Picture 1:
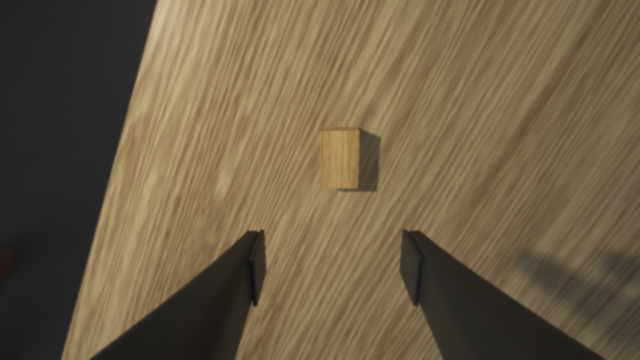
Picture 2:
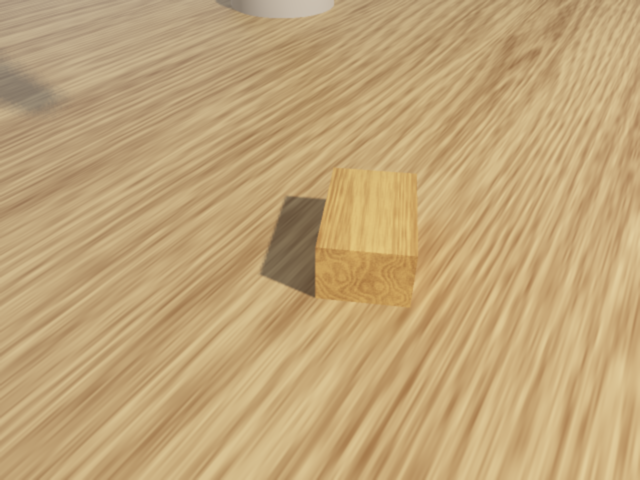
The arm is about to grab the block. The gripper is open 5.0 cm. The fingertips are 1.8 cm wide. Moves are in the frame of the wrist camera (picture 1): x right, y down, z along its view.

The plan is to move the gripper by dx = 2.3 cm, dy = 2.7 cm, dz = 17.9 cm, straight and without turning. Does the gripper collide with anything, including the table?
No.

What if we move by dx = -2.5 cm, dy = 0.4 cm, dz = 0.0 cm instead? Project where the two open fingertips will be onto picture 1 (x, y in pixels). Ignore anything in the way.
(197, 260) and (332, 260)

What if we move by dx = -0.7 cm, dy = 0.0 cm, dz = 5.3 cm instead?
(268, 229) and (362, 229)

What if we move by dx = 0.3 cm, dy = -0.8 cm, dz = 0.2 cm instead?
(274, 227) and (406, 226)

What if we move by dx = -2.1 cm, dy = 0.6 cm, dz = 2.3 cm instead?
(227, 253) and (340, 253)

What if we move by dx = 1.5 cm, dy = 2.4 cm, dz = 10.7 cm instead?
(311, 252) and (384, 252)

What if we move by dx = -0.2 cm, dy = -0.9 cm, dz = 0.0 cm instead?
(261, 226) and (396, 226)

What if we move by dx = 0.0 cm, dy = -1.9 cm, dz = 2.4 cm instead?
(274, 196) and (387, 196)

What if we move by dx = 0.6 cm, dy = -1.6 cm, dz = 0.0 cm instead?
(280, 206) and (416, 206)
